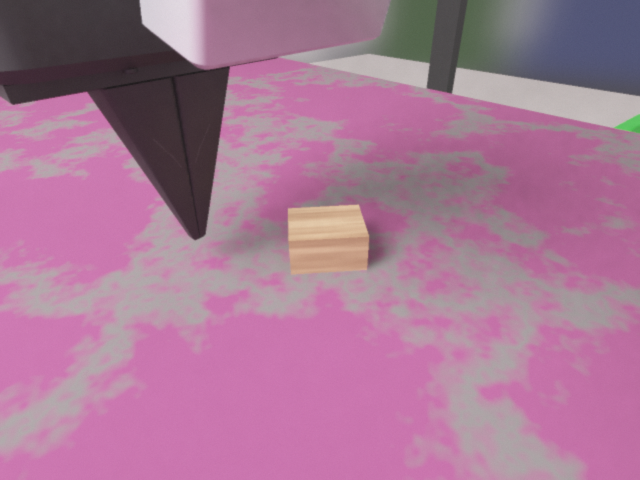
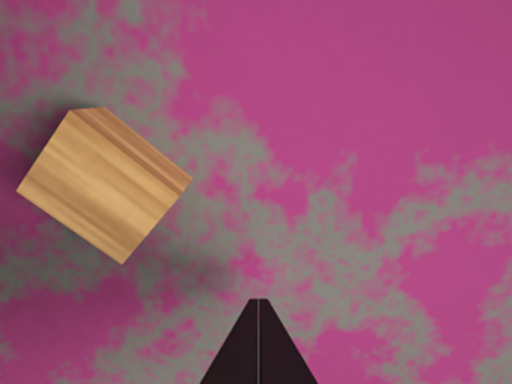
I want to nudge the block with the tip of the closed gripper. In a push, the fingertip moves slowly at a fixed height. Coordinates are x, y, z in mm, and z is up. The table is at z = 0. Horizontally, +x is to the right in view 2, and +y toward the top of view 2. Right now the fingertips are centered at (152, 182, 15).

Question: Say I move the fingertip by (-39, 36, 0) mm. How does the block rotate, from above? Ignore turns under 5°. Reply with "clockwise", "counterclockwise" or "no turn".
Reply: no turn

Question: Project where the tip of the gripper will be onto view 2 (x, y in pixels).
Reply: (139, 211)

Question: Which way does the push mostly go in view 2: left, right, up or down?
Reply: left

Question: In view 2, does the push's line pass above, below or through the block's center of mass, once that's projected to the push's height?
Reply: Through it
